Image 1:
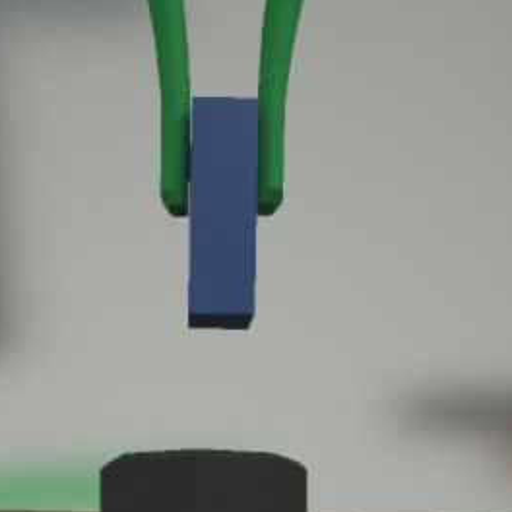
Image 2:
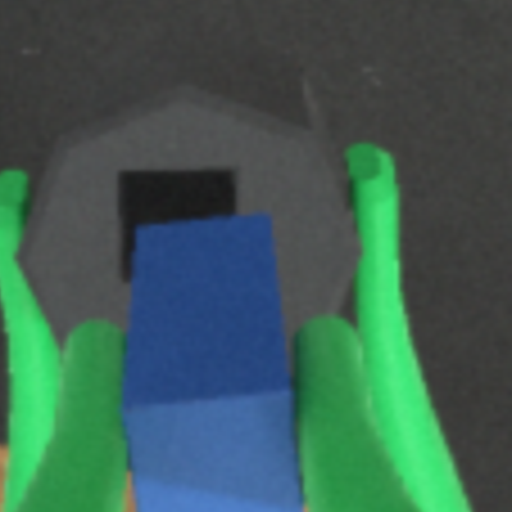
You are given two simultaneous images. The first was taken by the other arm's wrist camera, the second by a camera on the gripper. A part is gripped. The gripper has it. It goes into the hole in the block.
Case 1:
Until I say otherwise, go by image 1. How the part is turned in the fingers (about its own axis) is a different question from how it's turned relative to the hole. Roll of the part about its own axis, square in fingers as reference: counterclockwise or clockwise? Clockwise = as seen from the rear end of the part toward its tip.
counterclockwise

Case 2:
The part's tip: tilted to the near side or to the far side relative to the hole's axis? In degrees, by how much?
4° to the far side

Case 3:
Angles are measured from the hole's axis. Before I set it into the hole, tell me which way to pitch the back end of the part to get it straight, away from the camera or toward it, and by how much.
Away from the camera by 4°

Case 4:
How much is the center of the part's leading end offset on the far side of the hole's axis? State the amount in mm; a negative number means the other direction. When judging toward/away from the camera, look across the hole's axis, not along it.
2.2

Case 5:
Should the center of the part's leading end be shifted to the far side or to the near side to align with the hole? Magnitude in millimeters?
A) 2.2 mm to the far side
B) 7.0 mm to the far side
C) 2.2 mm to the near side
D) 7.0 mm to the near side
C
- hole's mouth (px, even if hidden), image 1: [198, 464]
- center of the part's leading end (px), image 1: [220, 322]
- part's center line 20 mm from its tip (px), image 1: [221, 208]
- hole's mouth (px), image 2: [177, 226]
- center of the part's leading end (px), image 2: [211, 280]
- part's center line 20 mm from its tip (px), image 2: [213, 375]
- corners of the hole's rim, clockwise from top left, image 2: [117, 171], [234, 169], [236, 280], [121, 282]
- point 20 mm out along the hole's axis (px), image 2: [172, 287]
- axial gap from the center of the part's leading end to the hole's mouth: 25.7 mm
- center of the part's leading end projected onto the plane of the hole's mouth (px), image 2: [212, 203]
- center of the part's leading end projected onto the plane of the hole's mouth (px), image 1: [219, 466]

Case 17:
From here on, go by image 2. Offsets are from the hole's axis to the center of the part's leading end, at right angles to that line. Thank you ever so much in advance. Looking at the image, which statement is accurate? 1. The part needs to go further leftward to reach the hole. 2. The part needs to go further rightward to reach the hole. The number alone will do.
1

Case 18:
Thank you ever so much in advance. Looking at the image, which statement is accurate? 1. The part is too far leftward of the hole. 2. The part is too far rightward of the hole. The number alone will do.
2

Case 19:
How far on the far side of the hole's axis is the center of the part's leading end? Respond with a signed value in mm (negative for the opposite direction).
-2.6

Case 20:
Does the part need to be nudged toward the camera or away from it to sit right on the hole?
Away from it

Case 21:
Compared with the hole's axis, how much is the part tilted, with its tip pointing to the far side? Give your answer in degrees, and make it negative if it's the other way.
-4

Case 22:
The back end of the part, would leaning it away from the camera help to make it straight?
No
